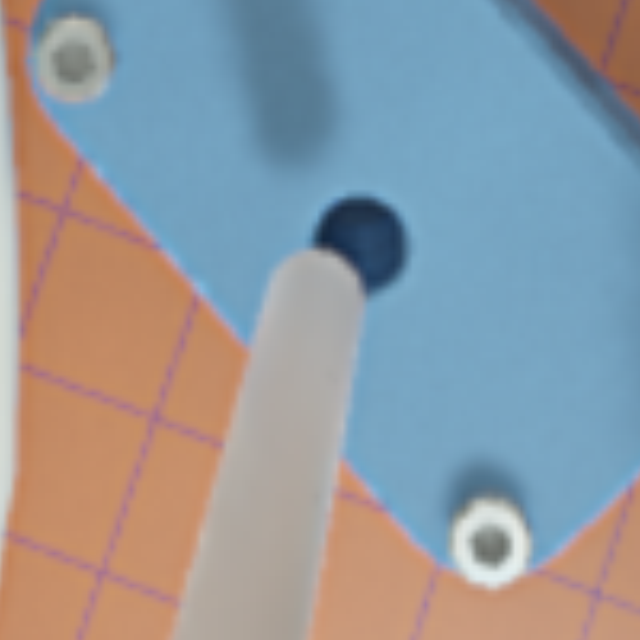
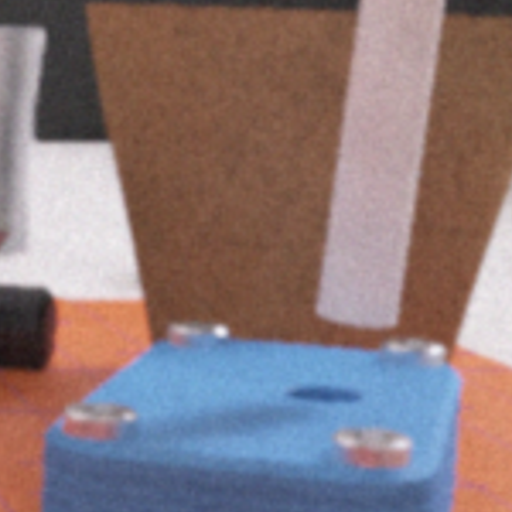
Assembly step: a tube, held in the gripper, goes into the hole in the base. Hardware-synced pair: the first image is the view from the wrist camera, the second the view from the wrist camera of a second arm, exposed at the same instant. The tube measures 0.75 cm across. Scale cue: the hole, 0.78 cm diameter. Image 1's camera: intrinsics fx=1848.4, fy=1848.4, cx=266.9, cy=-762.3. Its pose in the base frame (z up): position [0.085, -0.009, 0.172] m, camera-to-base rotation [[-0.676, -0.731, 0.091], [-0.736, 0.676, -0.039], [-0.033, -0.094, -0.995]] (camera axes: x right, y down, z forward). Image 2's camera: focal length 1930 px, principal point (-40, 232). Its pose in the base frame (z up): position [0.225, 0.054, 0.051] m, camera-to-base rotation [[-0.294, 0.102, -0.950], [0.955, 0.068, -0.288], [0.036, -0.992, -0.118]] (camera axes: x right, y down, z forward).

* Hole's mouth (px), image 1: (360, 245)
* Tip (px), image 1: (315, 301)
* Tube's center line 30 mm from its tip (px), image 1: (262, 543)
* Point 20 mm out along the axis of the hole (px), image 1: (364, 373)
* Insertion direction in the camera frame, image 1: [0.03, 0.09, 1.00]
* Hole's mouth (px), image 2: (322, 393)
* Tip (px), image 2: (356, 316)
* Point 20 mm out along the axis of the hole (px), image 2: (334, 193)
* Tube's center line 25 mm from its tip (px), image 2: (393, 61)
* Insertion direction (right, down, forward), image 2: [-0.04, 0.99, 0.12]
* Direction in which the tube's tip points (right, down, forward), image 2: [-0.10, 0.98, 0.20]
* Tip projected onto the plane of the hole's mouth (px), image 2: (351, 400)
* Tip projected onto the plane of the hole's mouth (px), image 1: (316, 252)

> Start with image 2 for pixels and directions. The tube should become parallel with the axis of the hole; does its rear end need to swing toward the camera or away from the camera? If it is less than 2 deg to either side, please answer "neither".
Away

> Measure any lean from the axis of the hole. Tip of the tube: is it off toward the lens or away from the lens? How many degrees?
Away from the lens, 4°

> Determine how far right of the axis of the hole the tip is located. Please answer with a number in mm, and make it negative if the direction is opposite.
3

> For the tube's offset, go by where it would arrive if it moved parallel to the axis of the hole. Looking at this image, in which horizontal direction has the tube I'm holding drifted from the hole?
To the right.
